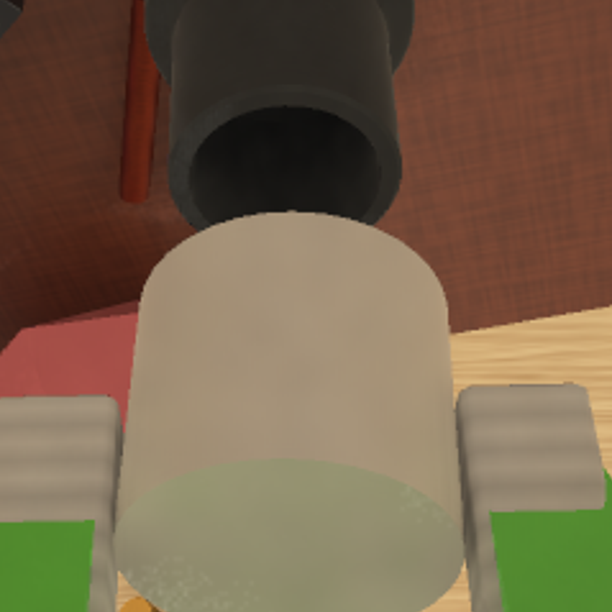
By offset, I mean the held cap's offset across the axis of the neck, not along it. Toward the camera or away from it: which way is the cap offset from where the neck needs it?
Away
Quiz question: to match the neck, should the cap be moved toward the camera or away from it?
Toward it
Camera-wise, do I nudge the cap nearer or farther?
nearer
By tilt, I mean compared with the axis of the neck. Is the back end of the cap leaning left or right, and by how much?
Left, 3°
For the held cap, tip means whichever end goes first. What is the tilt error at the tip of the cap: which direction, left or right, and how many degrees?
Right, 3°
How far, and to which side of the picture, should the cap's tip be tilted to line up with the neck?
3° to the left
